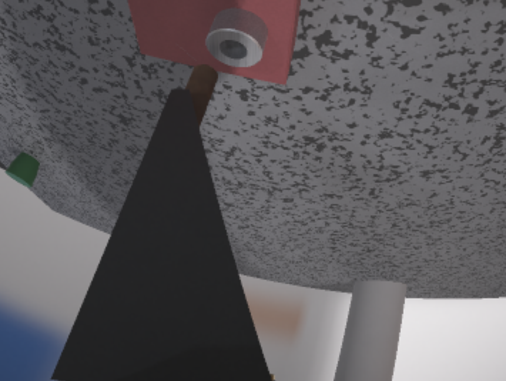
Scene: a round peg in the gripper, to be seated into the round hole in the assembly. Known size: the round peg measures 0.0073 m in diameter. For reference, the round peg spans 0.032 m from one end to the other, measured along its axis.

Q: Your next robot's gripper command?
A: Shift the round peg 4.8 mm to the right and 9.2 mm nearer to the camera. Then guide it straight in.

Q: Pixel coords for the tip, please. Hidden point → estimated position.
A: (207, 70)

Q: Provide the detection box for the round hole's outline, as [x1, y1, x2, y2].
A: [219, 39, 247, 59]

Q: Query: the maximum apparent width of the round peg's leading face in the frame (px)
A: 18 px

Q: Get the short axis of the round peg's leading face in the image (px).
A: 10 px

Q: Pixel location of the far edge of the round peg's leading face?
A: (205, 75)

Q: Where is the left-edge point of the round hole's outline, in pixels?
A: (219, 44)

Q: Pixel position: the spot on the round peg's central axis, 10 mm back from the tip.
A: (195, 98)

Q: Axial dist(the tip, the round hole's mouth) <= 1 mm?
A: No

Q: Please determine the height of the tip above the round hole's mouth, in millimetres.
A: 2.9 mm

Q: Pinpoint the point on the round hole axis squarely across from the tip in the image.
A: (230, 58)
